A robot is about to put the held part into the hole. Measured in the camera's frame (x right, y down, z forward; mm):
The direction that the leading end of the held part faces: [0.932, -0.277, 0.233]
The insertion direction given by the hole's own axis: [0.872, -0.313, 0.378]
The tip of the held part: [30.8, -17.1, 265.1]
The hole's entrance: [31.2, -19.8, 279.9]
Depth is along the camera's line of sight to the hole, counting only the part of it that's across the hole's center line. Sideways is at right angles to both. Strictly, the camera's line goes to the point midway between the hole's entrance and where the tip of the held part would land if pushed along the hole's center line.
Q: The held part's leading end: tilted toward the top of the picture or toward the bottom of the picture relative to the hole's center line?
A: down
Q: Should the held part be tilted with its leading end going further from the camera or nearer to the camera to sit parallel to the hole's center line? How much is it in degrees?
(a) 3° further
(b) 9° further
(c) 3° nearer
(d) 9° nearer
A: b
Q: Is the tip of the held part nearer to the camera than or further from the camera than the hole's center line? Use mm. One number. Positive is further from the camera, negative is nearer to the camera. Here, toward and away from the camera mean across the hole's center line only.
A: -13.3
